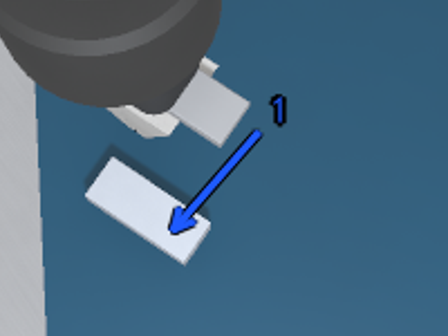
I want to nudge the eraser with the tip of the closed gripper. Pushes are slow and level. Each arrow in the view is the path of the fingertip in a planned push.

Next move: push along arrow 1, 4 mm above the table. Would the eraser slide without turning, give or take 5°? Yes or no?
No
